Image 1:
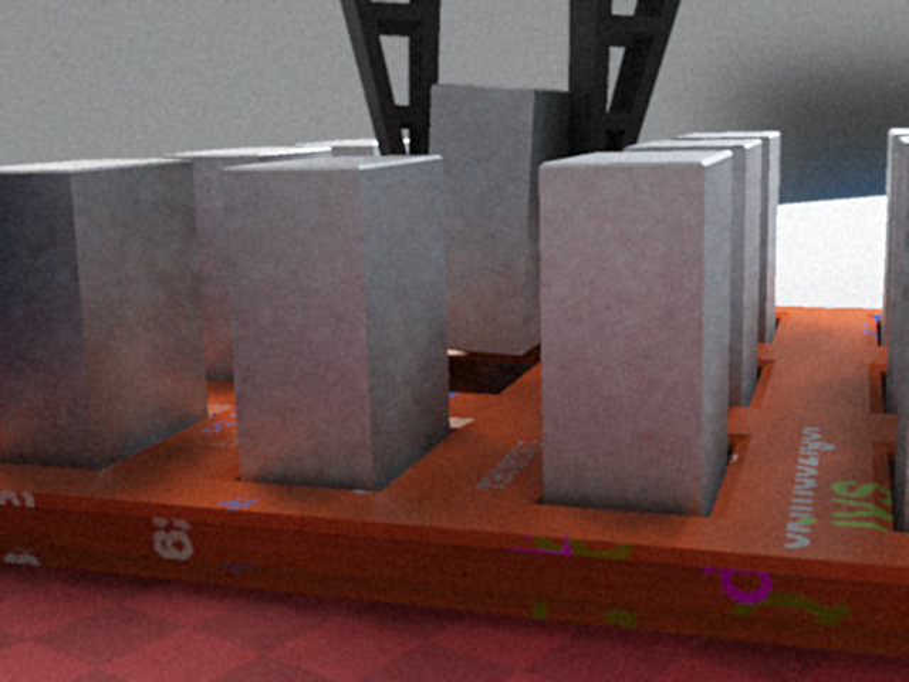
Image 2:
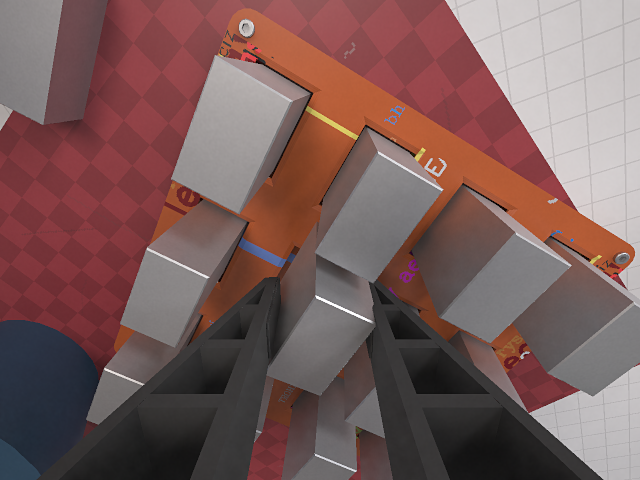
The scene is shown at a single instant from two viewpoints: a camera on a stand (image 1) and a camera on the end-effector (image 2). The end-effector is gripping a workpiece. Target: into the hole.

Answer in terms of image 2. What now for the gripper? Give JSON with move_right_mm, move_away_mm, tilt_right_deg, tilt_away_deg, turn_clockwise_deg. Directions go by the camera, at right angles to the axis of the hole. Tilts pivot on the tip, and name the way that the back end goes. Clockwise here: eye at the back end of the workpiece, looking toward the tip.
{"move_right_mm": -6.1, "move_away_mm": 14.9, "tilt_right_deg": -4, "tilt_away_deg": 0, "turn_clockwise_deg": 0}
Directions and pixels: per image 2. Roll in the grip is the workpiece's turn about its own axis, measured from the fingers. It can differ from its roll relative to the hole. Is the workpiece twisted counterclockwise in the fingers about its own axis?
no
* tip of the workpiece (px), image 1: (495, 338)
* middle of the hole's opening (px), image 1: (465, 368)
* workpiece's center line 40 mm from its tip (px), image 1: (505, 124)
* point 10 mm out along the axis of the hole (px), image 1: (464, 313)
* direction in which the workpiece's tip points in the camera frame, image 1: [-0.04, 0.98, 0.19]
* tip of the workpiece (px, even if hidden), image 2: (318, 262)
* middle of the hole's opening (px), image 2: (298, 287)
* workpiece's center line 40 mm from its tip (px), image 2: (318, 333)
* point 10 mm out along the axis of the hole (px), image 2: (295, 302)
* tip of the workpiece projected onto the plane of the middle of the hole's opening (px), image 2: (318, 259)
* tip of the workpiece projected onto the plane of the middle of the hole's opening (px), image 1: (495, 351)
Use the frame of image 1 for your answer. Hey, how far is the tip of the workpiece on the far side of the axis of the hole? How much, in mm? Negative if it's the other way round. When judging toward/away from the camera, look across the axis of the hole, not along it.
15.1
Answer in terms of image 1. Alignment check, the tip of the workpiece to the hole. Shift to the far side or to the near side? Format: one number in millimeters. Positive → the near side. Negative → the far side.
15.1
